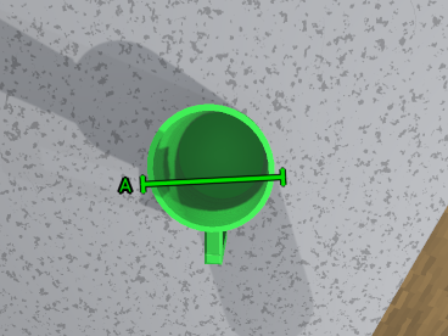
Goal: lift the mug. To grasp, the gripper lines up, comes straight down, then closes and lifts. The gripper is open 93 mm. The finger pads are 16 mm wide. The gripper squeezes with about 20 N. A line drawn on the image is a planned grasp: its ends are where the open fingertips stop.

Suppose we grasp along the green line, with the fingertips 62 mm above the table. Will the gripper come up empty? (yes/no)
no
